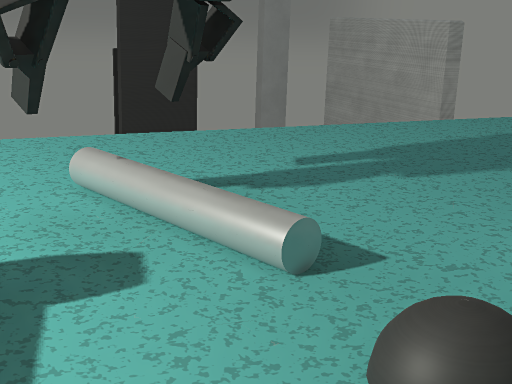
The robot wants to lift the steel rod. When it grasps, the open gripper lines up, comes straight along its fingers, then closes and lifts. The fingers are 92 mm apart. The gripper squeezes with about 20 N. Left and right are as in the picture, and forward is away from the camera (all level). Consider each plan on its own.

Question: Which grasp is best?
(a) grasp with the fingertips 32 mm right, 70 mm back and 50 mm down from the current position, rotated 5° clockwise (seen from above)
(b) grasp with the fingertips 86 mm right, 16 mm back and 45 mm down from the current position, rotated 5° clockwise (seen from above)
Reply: (a)

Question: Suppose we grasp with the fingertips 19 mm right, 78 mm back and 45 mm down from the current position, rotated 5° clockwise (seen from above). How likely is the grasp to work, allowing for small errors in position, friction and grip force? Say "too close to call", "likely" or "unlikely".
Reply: unlikely

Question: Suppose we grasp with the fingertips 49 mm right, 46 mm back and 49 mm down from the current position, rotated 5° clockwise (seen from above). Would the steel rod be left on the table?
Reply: No

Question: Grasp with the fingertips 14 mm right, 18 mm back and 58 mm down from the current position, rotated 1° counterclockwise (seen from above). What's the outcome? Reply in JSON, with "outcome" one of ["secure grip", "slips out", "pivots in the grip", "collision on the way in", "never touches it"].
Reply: {"outcome": "collision on the way in"}

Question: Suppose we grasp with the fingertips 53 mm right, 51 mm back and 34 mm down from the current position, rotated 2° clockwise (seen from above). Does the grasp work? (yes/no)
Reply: no

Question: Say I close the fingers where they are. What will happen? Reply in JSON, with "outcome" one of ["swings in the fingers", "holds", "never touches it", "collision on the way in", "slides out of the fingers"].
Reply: {"outcome": "never touches it"}
